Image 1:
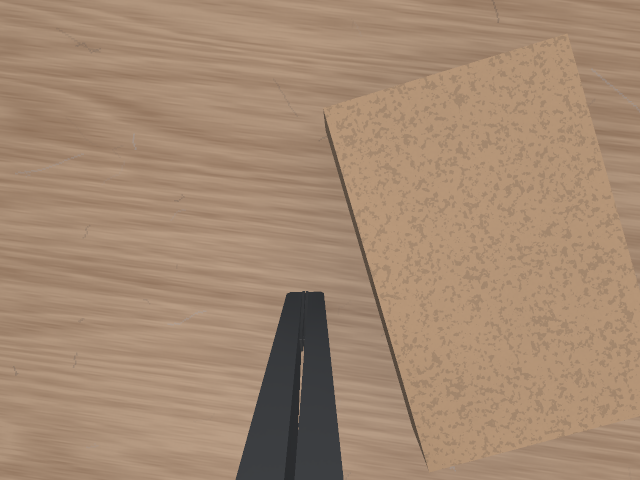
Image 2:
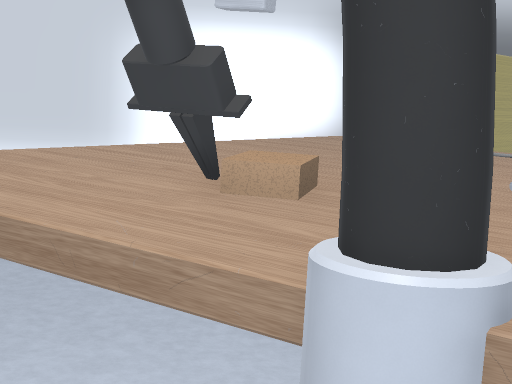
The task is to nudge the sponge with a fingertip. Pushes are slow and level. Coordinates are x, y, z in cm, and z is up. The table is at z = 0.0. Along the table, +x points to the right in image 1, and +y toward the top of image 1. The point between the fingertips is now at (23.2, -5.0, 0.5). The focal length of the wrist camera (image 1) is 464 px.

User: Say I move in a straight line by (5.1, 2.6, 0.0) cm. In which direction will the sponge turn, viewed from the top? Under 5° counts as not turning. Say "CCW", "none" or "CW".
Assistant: CW

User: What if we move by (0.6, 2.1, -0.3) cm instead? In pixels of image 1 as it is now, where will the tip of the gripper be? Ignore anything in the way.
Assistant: (326, 229)

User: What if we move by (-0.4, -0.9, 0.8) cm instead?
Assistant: (289, 331)

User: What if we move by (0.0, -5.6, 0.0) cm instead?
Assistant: (306, 476)
